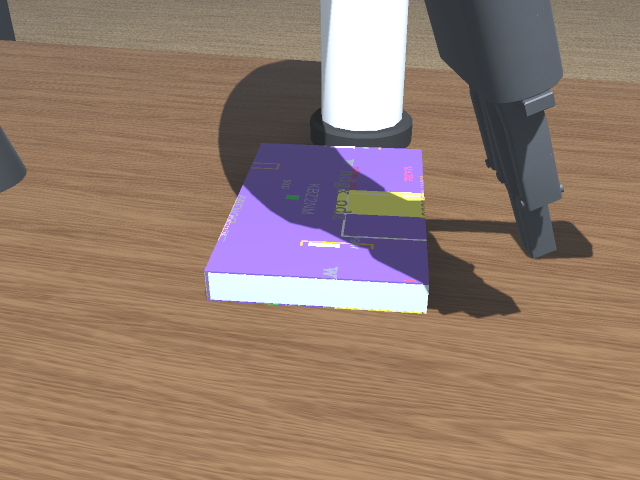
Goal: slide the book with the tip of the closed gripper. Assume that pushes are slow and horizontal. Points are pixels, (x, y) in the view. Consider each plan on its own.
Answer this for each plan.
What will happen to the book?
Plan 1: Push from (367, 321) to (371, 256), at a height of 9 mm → It slides, and turns counterclockwise by about 10° (seen from above).
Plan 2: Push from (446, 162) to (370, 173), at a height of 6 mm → It slides, and turns counterclockwise by about 15° (seen from above).
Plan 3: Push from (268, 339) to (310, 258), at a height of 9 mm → It slides along with almost no turn.
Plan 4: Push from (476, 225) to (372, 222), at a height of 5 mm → It slides along with almost no turn.
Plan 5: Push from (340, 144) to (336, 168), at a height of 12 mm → It slides along with almost no turn.
